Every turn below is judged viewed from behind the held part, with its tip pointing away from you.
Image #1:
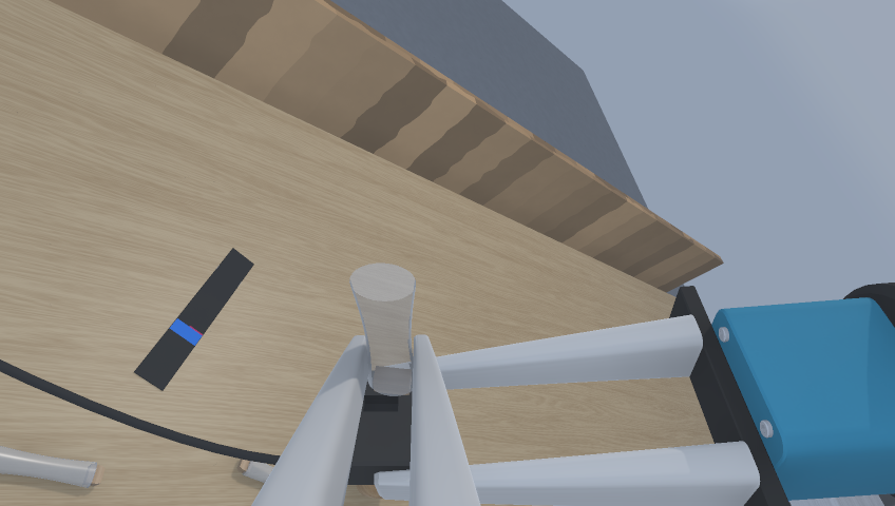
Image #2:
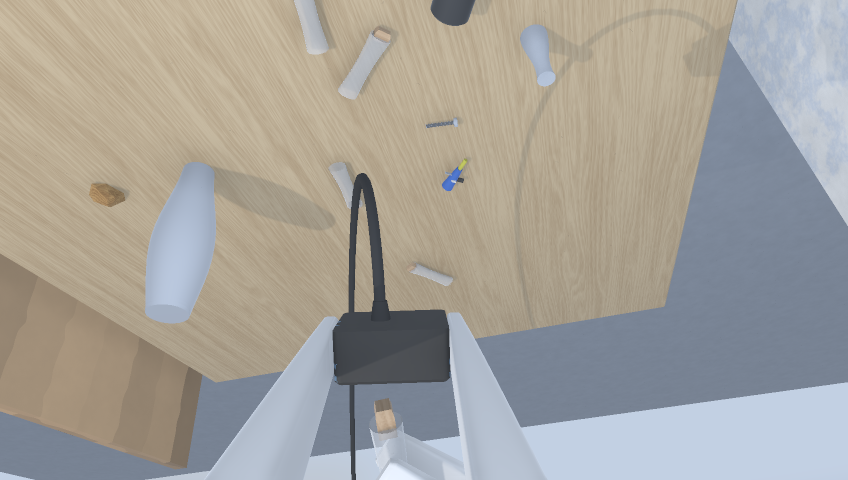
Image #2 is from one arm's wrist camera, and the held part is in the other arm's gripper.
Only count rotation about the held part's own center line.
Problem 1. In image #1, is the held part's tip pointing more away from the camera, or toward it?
away

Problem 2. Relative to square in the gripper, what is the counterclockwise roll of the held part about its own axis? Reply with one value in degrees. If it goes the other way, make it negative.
-7
